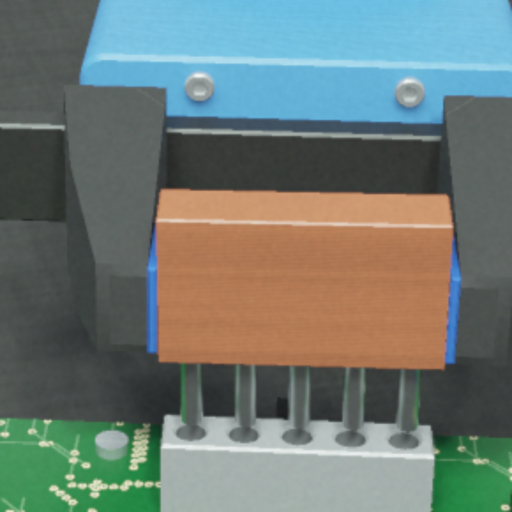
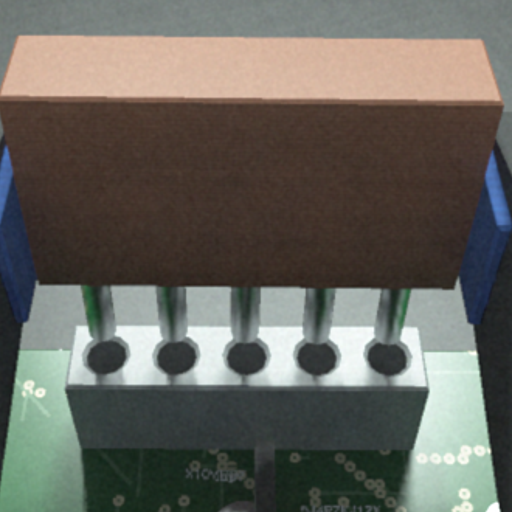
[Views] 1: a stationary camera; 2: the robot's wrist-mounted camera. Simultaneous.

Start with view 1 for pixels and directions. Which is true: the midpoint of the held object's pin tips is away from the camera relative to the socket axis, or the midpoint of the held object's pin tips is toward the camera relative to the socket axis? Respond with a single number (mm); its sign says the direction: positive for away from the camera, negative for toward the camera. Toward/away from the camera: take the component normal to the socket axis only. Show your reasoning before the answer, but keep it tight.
View 1: bottom at (299, 422), socket at (297, 434)
View 2: bottom at (244, 331), socket at (246, 355)
Let g be the gap along the axis, d the offset away from view 1's camera, and s the offset to the right in view 1
s ≈ 0.2 mm
In view 1 it looks 1.8 mm out along the axis: 0.83 g + 0.56 d = 1.8
In view 2 it looks 2.6 mm out along the axis: 0.55 g - 0.84 d + 0.02 s = 2.6
Solving: g = 3.0 mm, d = -1.2 mm
Final answer: -1.2

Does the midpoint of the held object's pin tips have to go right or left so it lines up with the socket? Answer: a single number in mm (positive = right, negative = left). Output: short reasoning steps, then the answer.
Bottom at (299, 422), socket at (297, 434)
Gap along the axis ≈ 2.9 mm
Pushed straight in, it lands at (298, 439)
Its miss has a component of 1.5 px right
Scale that way ≈ 6.68 px/mm
Offset = 1.5 / 6.68 = 0.2 mm
Final answer: -0.2

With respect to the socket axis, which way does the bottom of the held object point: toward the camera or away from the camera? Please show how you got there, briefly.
Bottom at (299, 422)
30 mm back along its center line: (302, 249)
If it were straight, that would be at (305, 245)
The difference has a component of 3.6 px toward the camera
At about 3.37 px/mm, that's 3.6 / 3.37 = 1.1 mm
Its top leans asin(1.1 / 30) = 2° that way, so its bottom points away from the camera
Final answer: Away
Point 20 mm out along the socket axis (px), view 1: (301, 319)
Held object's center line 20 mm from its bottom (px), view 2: (247, 207)
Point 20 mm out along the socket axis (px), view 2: (246, 241)
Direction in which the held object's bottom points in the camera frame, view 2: [0.00, 0.72, 0.69]
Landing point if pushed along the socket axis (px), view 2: (245, 346)

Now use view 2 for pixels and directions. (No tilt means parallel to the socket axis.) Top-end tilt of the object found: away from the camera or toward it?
The top end is tilted 2° away from the camera.
